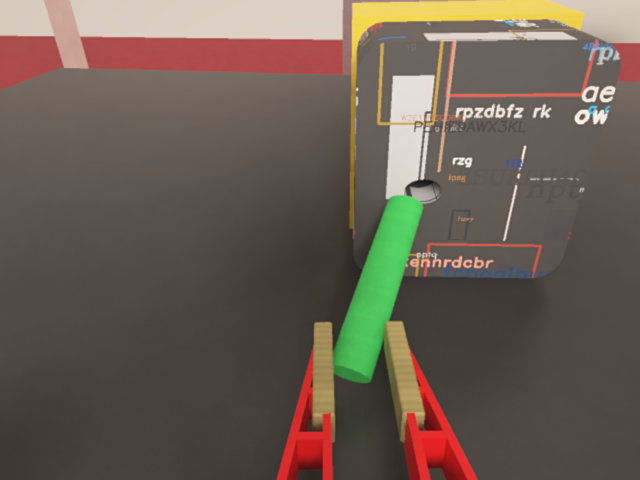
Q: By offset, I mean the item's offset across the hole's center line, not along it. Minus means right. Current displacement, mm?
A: 6.8 mm
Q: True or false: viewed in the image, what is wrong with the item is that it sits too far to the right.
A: False
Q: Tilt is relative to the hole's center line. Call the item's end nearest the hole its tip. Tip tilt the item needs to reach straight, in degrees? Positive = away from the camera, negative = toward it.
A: +15°
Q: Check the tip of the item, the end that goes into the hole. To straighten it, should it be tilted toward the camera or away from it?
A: Away from it
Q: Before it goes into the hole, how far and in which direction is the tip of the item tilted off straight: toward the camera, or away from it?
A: 15° toward the camera
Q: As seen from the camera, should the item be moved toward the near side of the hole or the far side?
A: near
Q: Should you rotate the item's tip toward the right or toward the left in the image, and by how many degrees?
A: Toward the left, 22°
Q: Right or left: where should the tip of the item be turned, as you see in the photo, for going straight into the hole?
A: left
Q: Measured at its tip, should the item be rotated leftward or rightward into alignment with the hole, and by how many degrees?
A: Leftward, 22°
